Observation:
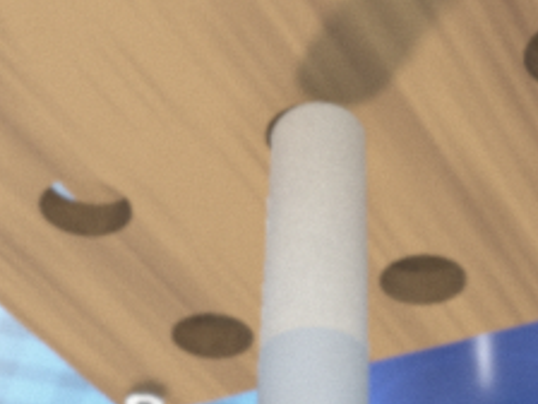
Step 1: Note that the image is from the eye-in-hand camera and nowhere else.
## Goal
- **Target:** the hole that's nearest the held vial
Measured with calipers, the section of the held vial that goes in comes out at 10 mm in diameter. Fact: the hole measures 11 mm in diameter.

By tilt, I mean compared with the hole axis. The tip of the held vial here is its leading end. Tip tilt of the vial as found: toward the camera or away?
As found, the tip is tilted 2° away from the camera.
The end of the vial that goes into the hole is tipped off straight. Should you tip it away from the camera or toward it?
toward
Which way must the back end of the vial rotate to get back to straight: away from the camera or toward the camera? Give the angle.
Away from the camera, 2°
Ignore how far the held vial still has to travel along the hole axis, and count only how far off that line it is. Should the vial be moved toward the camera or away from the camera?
away from the camera
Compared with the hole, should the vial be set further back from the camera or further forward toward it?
Further back
